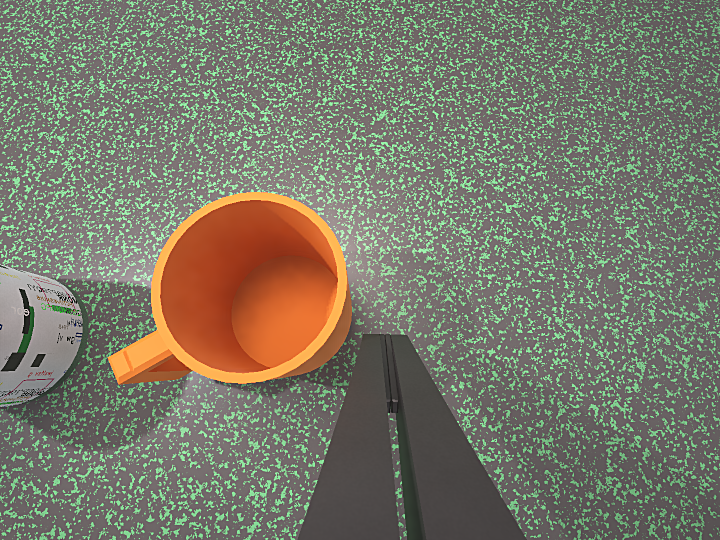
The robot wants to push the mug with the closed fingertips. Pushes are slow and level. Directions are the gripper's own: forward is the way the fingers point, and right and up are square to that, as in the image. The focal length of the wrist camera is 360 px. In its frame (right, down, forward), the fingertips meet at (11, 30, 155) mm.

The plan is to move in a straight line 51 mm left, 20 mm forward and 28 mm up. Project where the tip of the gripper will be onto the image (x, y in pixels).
(272, 259)

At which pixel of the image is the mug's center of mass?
(266, 307)

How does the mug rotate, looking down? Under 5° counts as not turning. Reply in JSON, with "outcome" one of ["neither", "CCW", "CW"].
{"outcome": "CCW"}

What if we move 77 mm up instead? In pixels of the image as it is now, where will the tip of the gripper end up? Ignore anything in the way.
(393, 150)

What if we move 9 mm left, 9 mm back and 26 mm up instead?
(364, 291)
